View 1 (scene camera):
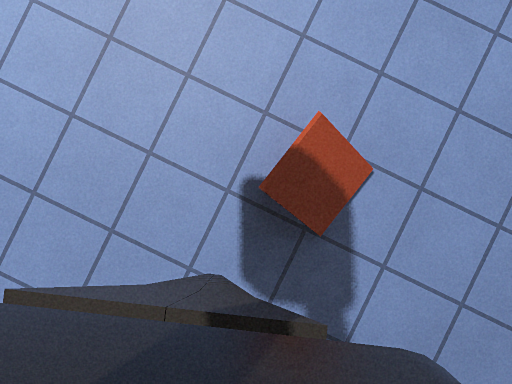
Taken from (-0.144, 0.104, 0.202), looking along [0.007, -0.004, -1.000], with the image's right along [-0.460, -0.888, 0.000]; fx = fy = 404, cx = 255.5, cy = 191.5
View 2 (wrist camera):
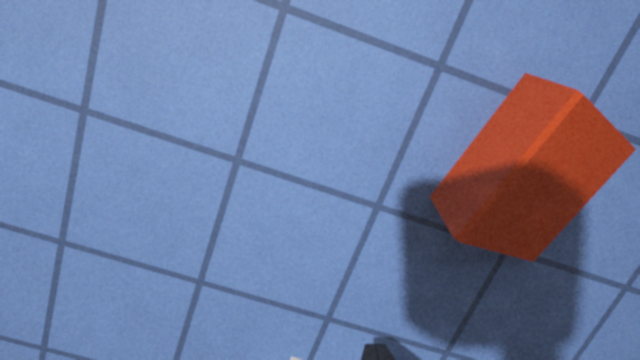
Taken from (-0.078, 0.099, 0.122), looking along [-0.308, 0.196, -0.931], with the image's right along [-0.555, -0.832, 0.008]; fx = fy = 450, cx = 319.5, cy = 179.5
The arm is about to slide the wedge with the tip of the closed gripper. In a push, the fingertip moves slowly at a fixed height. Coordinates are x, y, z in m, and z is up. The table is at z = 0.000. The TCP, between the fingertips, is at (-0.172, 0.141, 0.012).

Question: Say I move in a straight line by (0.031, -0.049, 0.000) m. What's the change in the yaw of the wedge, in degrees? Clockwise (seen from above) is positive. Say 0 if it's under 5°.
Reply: 18

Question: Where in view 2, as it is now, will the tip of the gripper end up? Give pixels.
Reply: (469, 200)

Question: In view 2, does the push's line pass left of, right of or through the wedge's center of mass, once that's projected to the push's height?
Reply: Left of it

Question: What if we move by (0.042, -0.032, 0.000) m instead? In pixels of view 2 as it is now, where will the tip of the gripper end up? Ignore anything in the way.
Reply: (392, 200)
